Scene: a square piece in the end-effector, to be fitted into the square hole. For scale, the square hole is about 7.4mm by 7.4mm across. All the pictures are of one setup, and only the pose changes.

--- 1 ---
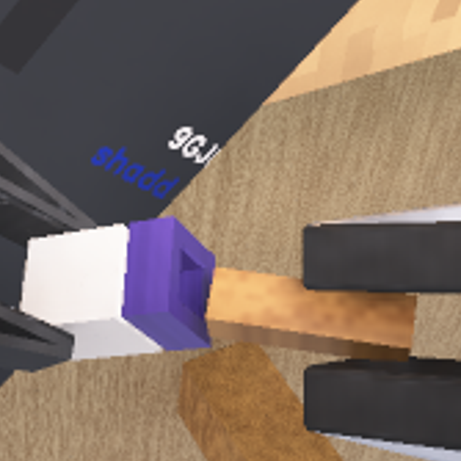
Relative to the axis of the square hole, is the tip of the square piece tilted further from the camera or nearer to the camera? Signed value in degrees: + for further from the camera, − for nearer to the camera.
-15

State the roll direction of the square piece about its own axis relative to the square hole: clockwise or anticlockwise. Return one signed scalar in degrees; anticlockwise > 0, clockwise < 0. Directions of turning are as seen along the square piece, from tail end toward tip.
0

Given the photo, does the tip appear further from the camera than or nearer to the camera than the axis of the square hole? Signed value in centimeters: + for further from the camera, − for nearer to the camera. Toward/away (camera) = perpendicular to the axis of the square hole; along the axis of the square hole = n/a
-0.20

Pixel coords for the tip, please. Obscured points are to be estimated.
(212, 302)

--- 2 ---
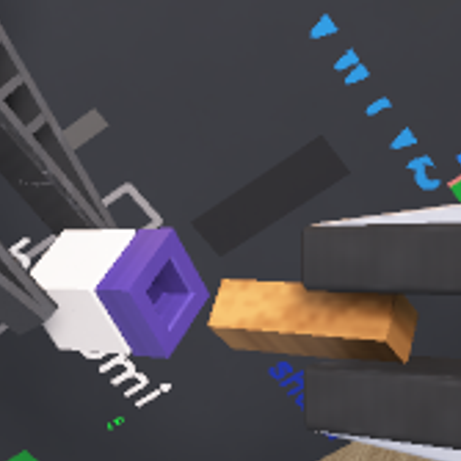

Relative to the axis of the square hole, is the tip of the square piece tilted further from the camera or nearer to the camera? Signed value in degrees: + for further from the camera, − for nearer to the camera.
-3

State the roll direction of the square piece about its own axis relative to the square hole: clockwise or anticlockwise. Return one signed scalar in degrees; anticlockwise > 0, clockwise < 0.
19

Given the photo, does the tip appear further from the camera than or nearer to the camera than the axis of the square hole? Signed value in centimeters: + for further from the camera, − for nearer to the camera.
-0.27

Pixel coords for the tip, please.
(227, 314)

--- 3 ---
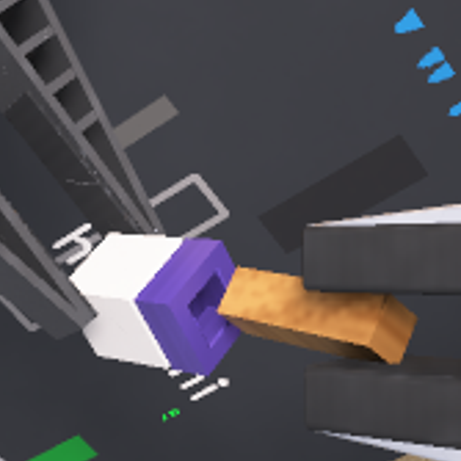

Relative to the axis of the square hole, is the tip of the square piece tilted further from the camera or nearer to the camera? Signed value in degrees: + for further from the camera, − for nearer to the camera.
4

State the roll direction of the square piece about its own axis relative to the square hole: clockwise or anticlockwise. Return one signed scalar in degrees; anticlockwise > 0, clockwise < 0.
23

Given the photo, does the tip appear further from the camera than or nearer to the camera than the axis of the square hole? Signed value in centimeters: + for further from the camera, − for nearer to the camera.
0.22

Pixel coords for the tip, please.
(241, 300)

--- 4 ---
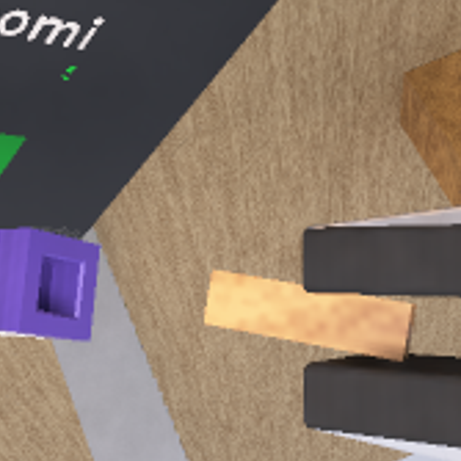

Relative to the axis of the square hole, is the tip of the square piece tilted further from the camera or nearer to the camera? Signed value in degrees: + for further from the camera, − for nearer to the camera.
-21

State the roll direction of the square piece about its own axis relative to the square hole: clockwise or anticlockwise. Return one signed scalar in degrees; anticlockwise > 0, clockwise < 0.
4

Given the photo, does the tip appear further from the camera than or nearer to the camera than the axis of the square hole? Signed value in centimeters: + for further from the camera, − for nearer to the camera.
1.29

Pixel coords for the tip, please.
(215, 296)
